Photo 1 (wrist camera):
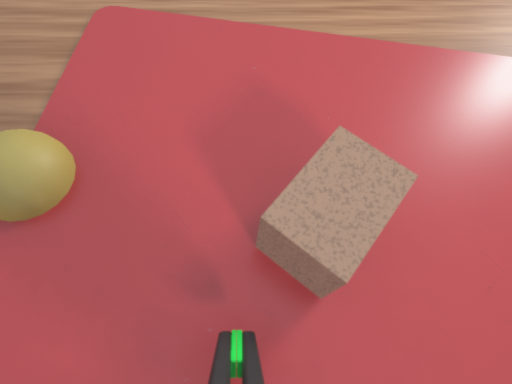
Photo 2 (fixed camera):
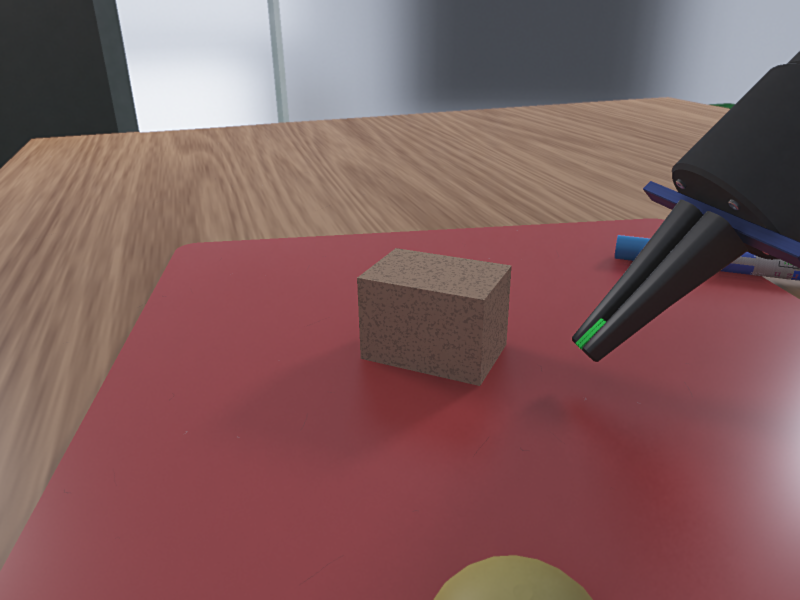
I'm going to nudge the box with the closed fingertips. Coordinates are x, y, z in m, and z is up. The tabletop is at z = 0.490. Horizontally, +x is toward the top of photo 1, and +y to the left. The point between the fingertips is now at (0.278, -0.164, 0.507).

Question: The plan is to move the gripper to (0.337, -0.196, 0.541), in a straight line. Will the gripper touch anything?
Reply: Yes.

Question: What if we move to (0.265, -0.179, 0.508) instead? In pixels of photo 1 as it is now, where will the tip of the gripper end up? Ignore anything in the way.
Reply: (272, 372)

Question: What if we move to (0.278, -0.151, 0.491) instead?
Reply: (209, 338)

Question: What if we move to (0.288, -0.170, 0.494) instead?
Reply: (250, 317)
